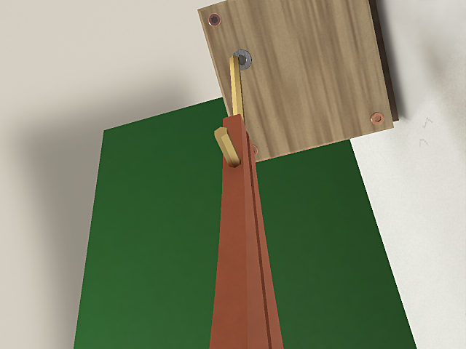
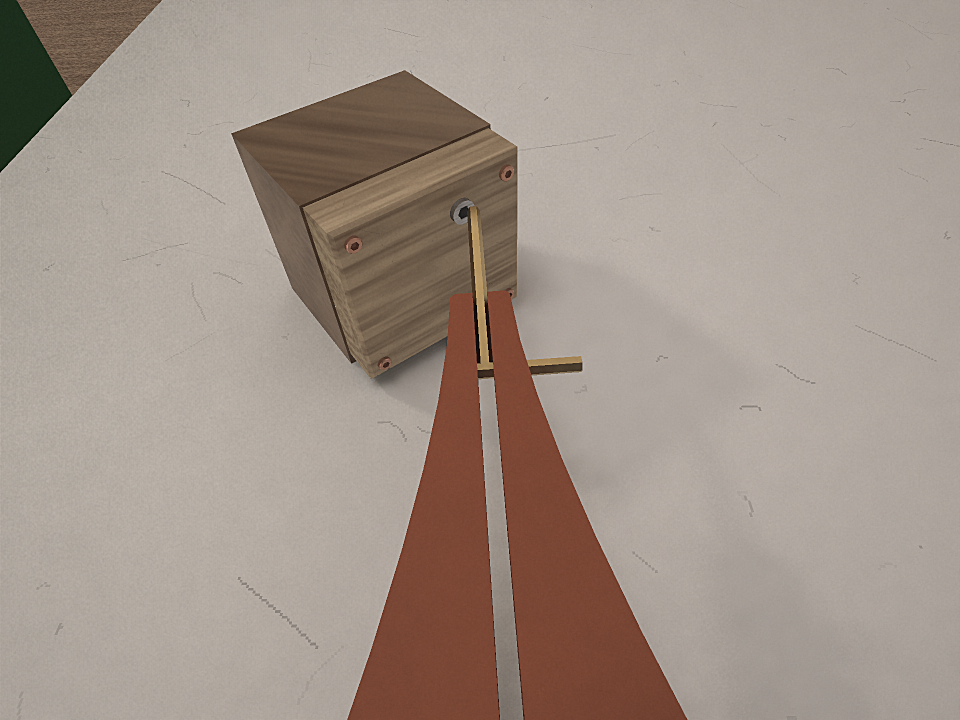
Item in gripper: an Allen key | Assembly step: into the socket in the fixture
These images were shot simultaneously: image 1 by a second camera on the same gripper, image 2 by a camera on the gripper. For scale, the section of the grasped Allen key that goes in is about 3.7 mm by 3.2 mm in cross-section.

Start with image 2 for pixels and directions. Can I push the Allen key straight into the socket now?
No. Swing the Allen key's back end 25 degrees up in the image and 23 degrees farther from the camera, pivoting on its tip. Shift the Allen key 2 mm down in the image and 1 mm farther from the camera. Then guide it straight in.
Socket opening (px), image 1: (241, 60)
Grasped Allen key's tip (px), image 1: (234, 58)
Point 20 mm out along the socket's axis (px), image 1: (235, 62)
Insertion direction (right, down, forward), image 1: [0.11, -0.28, 0.95]
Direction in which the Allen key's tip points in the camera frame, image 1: [-0.04, -0.75, 0.66]
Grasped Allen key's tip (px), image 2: (473, 210)
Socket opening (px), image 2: (464, 212)
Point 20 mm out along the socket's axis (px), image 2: (507, 247)
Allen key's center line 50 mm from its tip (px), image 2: (483, 339)
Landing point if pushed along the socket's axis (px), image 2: (467, 205)
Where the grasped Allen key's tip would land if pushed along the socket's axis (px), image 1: (235, 58)
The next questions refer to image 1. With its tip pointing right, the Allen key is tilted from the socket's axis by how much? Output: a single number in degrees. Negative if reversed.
-8
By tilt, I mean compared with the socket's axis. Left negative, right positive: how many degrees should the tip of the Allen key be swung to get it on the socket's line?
8°
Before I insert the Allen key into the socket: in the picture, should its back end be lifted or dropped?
Lifted
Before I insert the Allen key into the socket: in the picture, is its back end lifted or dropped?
Dropped
